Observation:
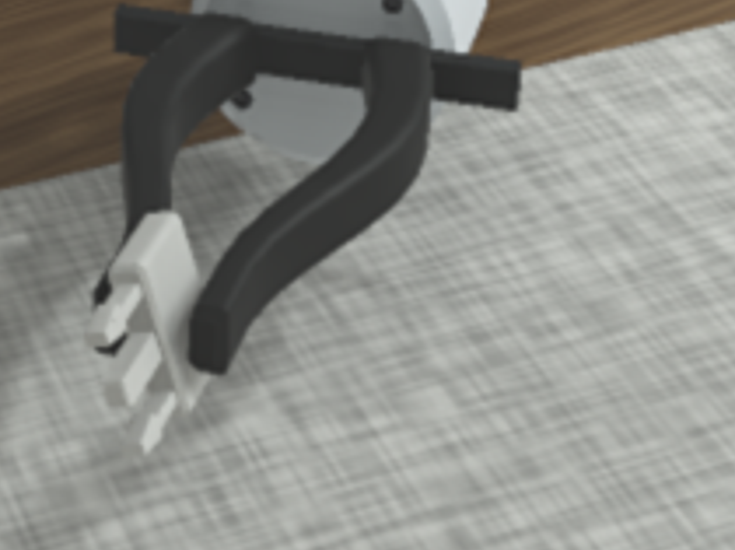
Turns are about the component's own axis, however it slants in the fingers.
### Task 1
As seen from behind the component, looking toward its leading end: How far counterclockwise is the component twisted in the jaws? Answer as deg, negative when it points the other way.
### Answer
-18
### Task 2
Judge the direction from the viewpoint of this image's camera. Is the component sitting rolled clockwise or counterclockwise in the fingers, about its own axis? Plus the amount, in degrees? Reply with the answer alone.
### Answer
18° counterclockwise
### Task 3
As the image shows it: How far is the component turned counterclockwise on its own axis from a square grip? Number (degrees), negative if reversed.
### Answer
+18
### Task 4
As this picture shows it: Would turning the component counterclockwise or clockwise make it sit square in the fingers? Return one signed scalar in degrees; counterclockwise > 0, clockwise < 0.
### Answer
-18
